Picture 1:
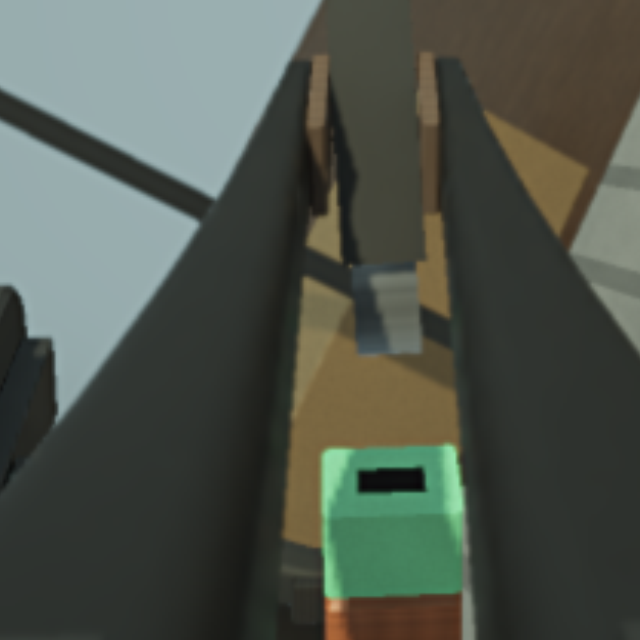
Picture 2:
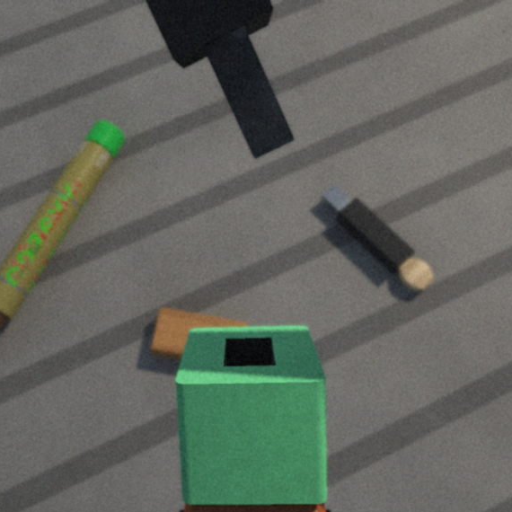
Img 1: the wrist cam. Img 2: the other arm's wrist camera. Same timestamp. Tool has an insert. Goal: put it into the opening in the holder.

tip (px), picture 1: (389, 351)
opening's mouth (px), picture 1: (391, 480)
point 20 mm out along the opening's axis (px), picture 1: (389, 345)
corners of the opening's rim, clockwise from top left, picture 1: (356, 469), (424, 466), (426, 491), (356, 494)
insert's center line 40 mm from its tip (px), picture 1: (369, 30)
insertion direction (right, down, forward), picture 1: [0.01, 0.96, 0.29]
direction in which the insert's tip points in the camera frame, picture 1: [0.07, 0.99, -0.11]
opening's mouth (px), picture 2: (249, 351)
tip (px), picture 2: (272, 147)
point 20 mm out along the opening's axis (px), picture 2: (242, 159)
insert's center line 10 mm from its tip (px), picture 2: (229, 53)
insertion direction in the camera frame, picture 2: [0.05, 0.98, 0.18]
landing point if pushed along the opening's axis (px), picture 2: (277, 350)
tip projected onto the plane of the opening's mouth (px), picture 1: (391, 495)
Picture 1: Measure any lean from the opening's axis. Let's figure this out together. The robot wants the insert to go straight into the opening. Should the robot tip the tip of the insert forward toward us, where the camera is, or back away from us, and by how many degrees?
Back away from us, 23 degrees.
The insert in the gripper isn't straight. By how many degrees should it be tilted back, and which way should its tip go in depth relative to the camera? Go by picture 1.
23°, tip away from the camera
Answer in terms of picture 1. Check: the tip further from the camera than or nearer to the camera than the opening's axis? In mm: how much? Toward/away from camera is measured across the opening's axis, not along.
nearer, 3 mm
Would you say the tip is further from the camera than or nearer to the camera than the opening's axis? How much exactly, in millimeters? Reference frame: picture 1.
nearer, 3 mm
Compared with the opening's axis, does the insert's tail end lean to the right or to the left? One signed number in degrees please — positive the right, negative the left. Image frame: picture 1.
-3
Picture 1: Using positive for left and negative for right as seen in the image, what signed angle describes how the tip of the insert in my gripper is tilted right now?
-3°
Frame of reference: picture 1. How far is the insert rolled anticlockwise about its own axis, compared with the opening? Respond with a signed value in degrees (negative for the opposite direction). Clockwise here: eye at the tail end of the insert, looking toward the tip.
0
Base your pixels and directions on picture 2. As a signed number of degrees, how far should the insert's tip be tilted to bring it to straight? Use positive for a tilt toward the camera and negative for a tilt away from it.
+3°
